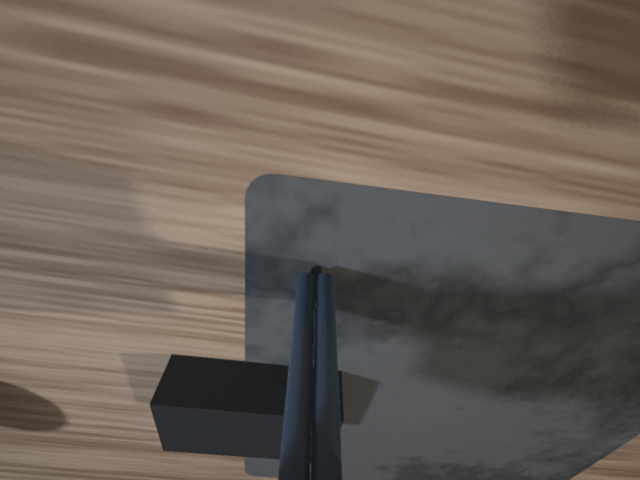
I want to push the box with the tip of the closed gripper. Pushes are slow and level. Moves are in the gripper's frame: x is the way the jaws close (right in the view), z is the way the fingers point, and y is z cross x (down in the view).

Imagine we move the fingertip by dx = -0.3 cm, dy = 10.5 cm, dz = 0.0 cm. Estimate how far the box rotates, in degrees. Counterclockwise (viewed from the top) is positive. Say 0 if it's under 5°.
-47
